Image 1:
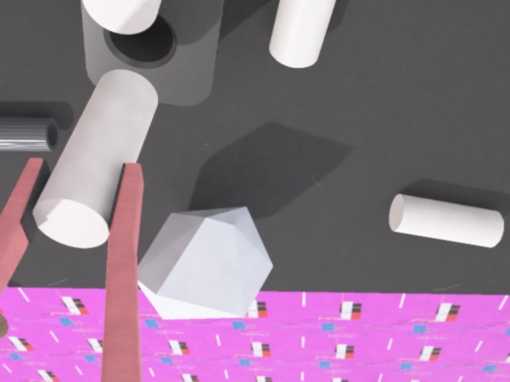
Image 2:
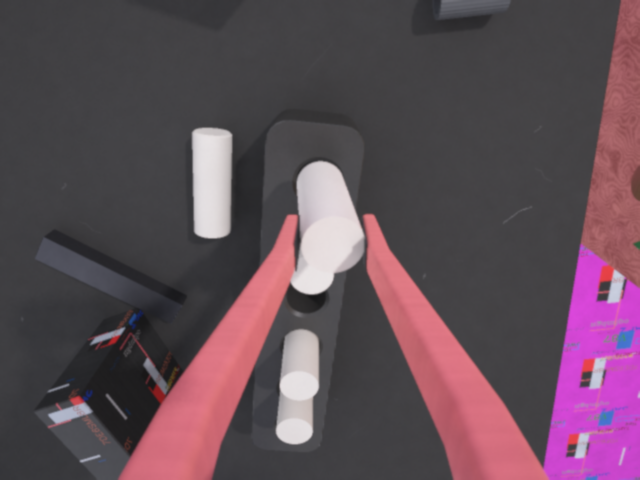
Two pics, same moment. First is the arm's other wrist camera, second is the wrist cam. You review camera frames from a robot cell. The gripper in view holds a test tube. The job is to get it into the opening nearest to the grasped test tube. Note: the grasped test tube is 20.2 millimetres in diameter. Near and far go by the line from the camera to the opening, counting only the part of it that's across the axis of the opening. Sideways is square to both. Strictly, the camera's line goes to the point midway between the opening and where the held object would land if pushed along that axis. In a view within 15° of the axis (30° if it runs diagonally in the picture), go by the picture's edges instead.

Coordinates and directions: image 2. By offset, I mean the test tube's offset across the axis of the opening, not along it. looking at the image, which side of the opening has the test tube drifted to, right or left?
right

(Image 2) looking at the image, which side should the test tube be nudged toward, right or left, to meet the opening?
left

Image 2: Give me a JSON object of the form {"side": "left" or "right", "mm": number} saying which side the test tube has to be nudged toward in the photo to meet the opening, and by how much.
{"side": "left", "mm": 0.7}

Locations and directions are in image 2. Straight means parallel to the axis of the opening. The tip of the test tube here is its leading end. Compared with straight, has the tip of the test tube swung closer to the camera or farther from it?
closer

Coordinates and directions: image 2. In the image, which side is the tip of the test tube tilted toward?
Left

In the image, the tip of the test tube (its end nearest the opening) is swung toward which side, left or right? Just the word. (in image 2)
left

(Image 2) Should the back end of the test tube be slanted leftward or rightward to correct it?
It should be slanted leftward.

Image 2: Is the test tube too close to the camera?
Yes.

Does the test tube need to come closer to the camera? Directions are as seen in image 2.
No.
